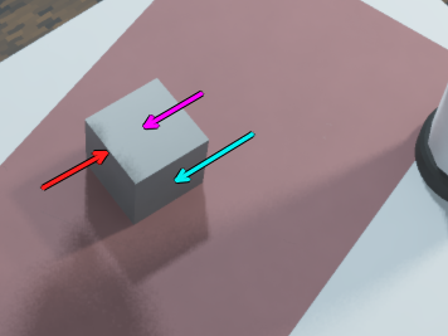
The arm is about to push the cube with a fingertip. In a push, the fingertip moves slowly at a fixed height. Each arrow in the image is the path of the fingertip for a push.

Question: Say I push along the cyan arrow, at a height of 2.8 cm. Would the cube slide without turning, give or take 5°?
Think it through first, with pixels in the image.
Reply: The push goes from [252, 134] to [177, 180].
In the image, it goes mostly left.
The center of mass is at [145, 151].
The push's line passes below the center of mass.
Pushing left, below the center of mass, turns it clockwise.
Answer: No
